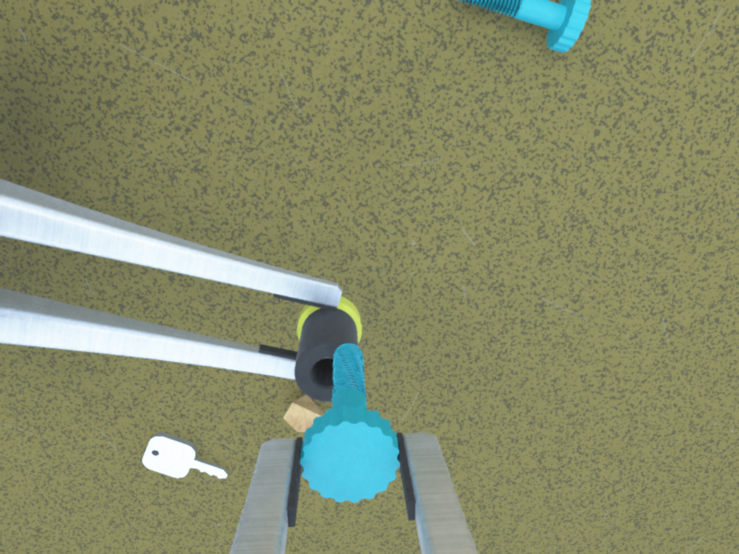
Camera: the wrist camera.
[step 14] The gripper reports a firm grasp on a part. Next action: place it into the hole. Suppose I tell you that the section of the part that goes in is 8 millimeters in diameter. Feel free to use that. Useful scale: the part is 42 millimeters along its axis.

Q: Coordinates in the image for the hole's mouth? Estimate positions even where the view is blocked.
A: (327, 373)

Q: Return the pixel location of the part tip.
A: (348, 355)

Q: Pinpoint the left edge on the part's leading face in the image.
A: (334, 355)

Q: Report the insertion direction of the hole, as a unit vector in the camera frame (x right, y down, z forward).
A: [-0.06, -0.30, 0.95]

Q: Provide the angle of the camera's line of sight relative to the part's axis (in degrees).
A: 29°

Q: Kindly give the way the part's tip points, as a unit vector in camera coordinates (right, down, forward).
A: [-0.06, -0.34, 0.94]

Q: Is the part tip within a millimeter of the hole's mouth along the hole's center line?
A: Yes

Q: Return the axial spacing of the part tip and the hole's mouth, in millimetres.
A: 0 mm

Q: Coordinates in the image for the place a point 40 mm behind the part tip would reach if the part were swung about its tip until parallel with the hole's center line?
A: (351, 447)

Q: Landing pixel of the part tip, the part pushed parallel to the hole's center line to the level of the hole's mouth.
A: (348, 355)

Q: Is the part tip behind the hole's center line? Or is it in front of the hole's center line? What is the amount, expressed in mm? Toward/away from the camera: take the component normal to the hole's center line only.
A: In front, 5 mm

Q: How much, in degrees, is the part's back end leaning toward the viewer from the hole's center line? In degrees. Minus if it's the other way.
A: -3

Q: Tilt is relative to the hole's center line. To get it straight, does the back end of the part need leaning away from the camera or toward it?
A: Toward the camera
